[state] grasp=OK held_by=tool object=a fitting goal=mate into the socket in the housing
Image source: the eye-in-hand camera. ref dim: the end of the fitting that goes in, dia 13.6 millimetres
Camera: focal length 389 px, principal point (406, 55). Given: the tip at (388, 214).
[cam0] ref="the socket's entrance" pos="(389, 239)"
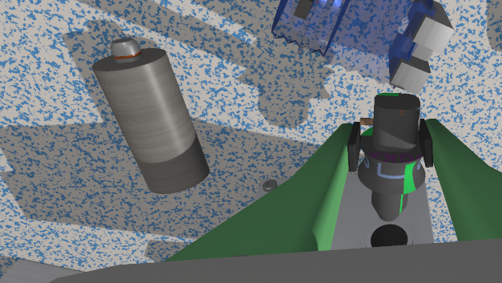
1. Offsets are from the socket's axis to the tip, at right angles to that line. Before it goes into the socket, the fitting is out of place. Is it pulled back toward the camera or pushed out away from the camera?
Pushed out
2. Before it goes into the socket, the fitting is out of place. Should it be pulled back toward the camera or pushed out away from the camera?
Pulled back
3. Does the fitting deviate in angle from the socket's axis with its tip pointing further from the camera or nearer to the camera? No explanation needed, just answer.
nearer
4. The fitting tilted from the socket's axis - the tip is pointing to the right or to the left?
left
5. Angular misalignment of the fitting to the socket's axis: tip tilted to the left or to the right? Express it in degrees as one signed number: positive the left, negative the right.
6.0
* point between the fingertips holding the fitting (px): (389, 131)
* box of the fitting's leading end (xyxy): [378, 208, 397, 221]
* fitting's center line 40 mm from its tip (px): (395, 123)
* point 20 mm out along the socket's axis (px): (387, 201)
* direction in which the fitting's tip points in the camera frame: [-0.08, 0.94, 0.34]
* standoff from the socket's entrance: 10.0 mm
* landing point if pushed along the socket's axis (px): (389, 233)
